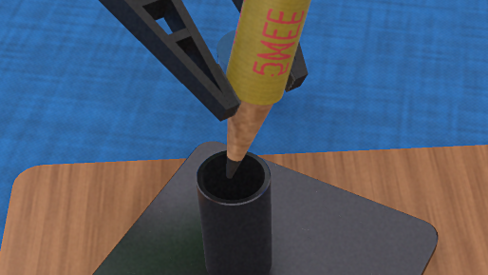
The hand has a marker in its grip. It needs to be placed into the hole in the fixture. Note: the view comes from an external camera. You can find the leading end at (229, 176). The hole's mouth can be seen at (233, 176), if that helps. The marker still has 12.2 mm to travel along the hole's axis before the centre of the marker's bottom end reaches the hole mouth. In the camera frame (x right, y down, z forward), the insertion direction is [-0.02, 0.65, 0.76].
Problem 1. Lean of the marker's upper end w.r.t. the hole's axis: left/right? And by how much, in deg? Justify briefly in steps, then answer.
Leading end at (229, 176)
50 mm back along its center line: (263, 50)
If it were straight, that would be at (221, 61)
The difference has a component of 43.4 px right
At about 3.4 px/mm, that's 43.4 / 3.4 = 12.8 mm
Its upper end leans asin(12.8 / 50) = 15° that way, so its leading end points left
Answer: 15° right
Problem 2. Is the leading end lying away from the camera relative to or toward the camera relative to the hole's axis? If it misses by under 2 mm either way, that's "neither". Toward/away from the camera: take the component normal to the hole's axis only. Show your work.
Leading end at (229, 176), hole at (233, 176)
Gap along the axis ≈ 12.2 mm
Pushed straight in, it lands at (231, 200)
Its miss has a component of 24.1 px toward the camera
Scale that way ≈ 2.15 px/mm
Offset = 24.1 / 2.15 = 11.2 mm
Answer: toward
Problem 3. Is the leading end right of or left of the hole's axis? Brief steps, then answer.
Leading end at (229, 176), hole at (233, 176)
Gap along the axis ≈ 12.2 mm
Pushed straight in, it lands at (231, 200)
Its miss has a component of 4.0 px left
Scale that way ≈ 2.87 px/mm
Offset = 4.0 / 2.87 = 1.4 mm
Answer: left
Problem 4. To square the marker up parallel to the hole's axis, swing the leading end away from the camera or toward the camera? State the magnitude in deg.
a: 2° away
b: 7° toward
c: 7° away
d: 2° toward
c
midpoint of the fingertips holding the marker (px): (264, 97)
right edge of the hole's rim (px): (264, 173)
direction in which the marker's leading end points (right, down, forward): [-0.26, 0.73, 0.63]
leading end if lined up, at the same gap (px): (231, 152)
